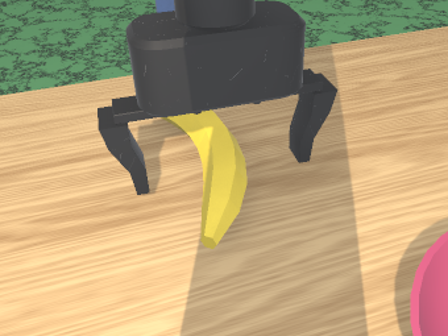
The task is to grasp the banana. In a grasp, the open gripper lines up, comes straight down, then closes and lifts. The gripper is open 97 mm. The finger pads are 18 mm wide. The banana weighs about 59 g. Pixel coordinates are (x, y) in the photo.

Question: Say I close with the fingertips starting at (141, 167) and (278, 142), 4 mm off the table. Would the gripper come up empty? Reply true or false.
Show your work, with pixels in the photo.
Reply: Way in: clear.
The fingers overlap it by 20 mm from their tips.
Width at the pads: 29 mm
Once gripped, the pads press on it about 5° from head-on.
Weight: about 59 g
Center of mass: (207, 147), 7 mm horizontally from the middle of where it's gripped
The pads can hold that.
Answer: false
